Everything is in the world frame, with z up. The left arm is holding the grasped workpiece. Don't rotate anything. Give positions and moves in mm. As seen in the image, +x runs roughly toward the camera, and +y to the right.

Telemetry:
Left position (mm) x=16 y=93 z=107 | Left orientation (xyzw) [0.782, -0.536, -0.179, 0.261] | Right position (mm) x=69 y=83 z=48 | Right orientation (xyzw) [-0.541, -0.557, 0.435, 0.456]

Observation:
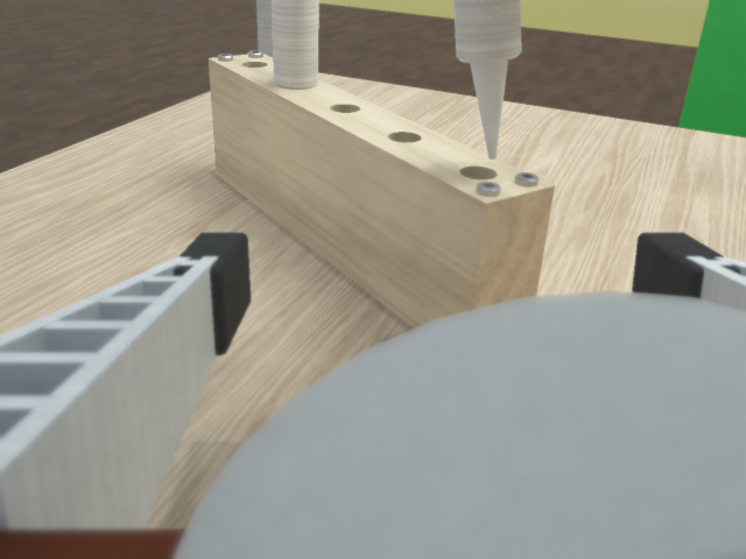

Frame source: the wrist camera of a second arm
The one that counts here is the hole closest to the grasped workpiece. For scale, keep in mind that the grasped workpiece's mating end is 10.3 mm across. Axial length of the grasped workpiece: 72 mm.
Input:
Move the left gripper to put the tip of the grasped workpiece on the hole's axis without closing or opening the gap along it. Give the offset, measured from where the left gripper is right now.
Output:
x=1 y=-4 z=0
